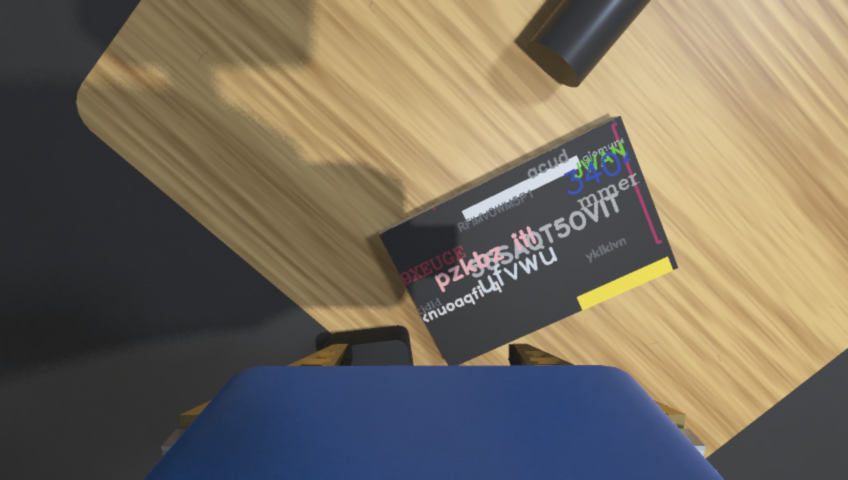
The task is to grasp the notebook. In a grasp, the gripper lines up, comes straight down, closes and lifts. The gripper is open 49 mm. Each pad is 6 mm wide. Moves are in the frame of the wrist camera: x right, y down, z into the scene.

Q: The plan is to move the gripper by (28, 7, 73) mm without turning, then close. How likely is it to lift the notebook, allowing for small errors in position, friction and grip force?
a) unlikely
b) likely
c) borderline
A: a

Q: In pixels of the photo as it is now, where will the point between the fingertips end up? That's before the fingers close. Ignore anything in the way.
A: (485, 326)

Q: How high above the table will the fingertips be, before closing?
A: 27 mm

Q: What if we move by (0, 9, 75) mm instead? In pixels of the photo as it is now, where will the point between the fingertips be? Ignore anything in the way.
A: (427, 329)

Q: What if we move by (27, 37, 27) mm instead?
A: (499, 431)
